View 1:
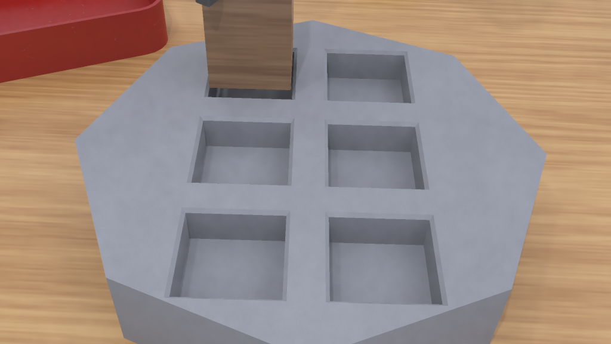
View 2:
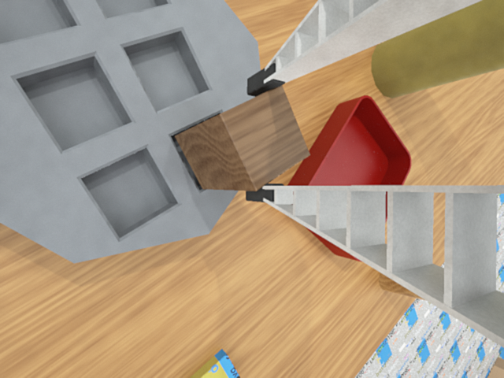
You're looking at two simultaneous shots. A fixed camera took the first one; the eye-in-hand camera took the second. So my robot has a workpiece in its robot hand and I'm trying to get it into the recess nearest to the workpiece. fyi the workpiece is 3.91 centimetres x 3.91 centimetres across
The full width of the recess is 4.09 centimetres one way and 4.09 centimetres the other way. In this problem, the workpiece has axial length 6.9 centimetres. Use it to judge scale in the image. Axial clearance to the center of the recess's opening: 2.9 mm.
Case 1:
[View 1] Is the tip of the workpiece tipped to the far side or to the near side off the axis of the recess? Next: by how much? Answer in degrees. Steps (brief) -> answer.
If it were straight, the workpiece would be seen about 55° from end-on
It's seen about 55° from end-on
Its back end leans 55 - 55 = 0°
So: 0 deg

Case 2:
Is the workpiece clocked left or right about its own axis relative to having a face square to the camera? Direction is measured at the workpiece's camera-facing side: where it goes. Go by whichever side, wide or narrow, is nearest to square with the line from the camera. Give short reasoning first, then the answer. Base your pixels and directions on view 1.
Across its tip, its midline runs from x=215, y=65 to x=290, y=67
Square to the camera, that would run from x=214, y=67 to x=290, y=65
So it's rolled about 5° left
So: Left

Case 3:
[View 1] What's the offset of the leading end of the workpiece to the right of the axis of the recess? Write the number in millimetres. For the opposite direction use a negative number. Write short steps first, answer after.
Tip at x=252, y=66, recess at x=252, y=71
Gap along the axis ≈ 2.9 mm
Pushed straight in, it lands at x=253, y=71
Its miss has a component of 0.3 px right
Scale that way ≈ 1.98 px/mm
Offset = 0.3 / 1.98 = 0.2 mm
So: 0.2

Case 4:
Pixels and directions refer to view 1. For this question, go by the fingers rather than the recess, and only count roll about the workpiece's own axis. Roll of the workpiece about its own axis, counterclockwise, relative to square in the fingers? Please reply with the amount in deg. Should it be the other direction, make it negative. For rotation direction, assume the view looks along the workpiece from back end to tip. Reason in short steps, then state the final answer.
Across its tip, its midline runs from x=215, y=65 to x=290, y=67
Square in the fingers, that would run from x=222, y=54 to x=284, y=78
So it's rolled about 30° counterclockwise
So: 30

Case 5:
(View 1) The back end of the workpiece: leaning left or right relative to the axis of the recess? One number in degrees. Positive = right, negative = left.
0

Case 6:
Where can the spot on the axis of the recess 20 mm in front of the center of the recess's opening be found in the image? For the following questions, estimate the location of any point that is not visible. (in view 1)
x=251, y=37

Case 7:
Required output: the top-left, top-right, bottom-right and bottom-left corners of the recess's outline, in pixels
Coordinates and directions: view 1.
x=216, y=47, x=294, y=49, x=292, y=97, x=207, y=95

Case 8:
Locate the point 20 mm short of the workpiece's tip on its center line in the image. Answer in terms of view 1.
x=251, y=31

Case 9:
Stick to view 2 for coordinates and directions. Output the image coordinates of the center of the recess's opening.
x=211, y=150

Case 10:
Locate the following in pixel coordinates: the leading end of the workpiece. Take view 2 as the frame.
x=212, y=150

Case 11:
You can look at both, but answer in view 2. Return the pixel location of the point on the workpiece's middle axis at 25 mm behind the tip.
x=229, y=146

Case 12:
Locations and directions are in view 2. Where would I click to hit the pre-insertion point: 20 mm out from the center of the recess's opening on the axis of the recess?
x=223, y=147

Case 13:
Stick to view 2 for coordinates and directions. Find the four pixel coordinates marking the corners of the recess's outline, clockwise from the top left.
x=171, y=135, x=221, y=112, x=245, y=163, x=200, y=190

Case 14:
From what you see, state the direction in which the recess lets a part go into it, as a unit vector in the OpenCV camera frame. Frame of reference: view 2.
[-0.52, -0.01, 0.86]

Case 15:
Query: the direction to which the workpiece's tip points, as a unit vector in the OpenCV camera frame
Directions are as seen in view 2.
[-0.52, -0.01, 0.86]

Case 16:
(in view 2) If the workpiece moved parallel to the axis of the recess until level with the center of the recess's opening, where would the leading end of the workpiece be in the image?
x=211, y=150
